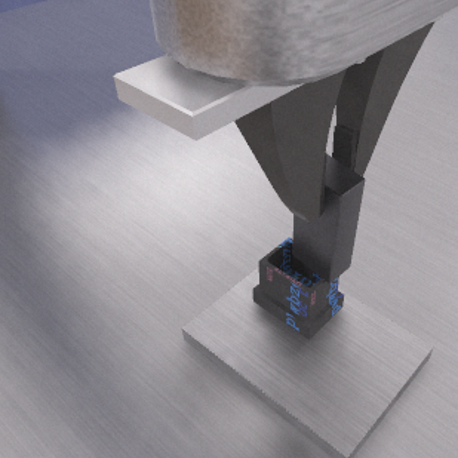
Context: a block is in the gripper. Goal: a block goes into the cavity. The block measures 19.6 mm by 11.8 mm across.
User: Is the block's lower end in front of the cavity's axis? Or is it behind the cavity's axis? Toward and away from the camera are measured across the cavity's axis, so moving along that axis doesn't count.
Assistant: behind
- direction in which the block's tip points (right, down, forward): [-0.07, 0.66, 0.75]
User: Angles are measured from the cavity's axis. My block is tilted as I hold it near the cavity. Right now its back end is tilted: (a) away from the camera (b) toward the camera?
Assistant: b
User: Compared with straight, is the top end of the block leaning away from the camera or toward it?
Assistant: Toward
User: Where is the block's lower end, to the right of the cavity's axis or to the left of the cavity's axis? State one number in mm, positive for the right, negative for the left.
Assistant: 8.0
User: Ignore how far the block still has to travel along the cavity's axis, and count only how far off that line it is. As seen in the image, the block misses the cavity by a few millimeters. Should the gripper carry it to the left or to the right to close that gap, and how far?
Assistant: To the left, 8.0 mm
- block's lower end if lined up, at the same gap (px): (299, 261)
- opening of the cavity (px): (299, 263)
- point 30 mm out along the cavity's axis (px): (301, 201)
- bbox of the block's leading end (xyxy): [291, 237, 351, 284]
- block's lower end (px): (321, 260)
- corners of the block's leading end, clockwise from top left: (291, 254), (312, 237), (351, 266), (329, 284)
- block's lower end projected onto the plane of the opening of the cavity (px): (321, 262)
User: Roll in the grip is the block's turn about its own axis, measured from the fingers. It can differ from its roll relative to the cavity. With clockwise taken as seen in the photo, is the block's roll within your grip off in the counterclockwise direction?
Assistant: No
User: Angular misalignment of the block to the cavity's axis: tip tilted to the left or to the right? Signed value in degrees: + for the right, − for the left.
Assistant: -1.1
